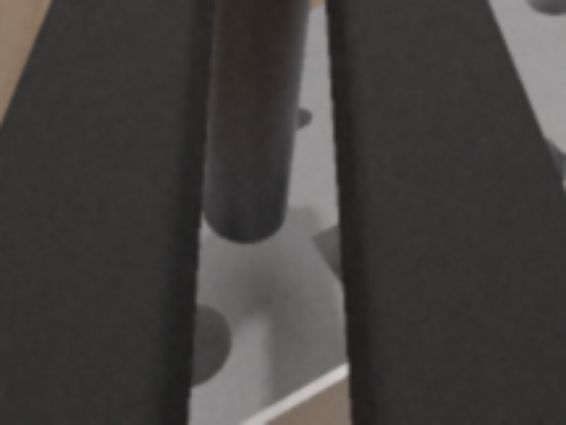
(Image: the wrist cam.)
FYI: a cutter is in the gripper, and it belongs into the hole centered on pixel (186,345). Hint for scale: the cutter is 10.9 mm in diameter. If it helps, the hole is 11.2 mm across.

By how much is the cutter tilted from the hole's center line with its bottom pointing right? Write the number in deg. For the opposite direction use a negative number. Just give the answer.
-10

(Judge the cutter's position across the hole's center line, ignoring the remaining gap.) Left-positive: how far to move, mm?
11 mm

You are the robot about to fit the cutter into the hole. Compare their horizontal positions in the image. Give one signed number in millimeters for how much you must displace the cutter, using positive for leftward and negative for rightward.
+11 mm

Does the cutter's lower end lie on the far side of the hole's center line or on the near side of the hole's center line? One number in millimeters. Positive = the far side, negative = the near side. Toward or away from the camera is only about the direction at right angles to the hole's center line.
11

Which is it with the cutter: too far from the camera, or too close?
Too far from the camera, 11 mm.

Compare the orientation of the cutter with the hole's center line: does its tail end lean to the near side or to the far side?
near side
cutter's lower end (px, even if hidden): (244, 212)
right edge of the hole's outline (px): (231, 331)
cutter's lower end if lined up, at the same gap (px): (176, 307)
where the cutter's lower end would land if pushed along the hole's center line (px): (252, 249)
